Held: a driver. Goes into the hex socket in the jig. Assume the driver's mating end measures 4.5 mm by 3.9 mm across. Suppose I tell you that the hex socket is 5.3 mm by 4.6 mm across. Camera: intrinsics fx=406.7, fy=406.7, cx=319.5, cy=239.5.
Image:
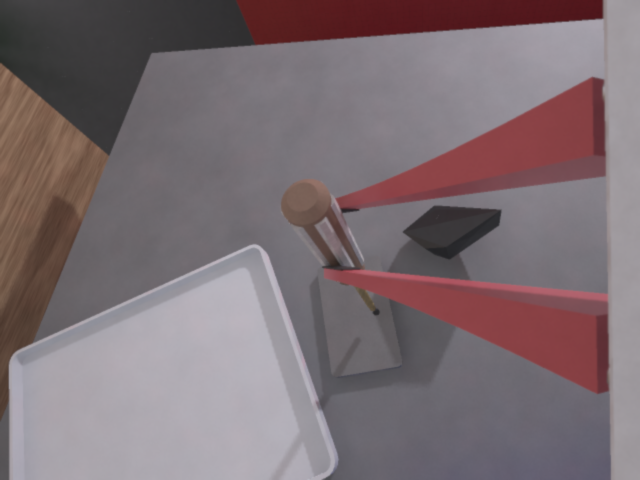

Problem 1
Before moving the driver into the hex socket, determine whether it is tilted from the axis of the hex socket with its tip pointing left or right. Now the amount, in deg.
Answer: 2 degrees right
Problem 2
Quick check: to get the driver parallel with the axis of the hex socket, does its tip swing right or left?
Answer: left
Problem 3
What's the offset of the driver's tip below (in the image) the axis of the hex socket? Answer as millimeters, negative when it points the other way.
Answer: 0.2
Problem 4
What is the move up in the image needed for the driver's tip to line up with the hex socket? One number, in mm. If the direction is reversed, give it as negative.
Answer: 0.2
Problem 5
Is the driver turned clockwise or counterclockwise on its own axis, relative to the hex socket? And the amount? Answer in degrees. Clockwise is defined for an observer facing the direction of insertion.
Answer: Hard to tell from this view: probably between 20 degrees clockwise and 16 degrees counterclockwise. I'd look again from closer, or from another side.
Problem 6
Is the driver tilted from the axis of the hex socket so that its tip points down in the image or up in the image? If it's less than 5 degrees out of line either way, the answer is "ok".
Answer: ok
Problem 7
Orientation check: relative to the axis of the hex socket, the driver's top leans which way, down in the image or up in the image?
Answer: down
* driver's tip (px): (372, 308)
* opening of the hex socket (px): (376, 312)
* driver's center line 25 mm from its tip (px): (366, 299)
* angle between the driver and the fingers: 44 degrees
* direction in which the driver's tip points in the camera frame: [0.25, 0.36, 0.90]
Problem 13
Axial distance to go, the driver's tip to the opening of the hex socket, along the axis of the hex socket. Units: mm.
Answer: Can't tell exactly when looking along the axis: roughly 0 to 17 mm. A look from the side would settle it.
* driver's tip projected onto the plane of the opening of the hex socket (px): (374, 312)
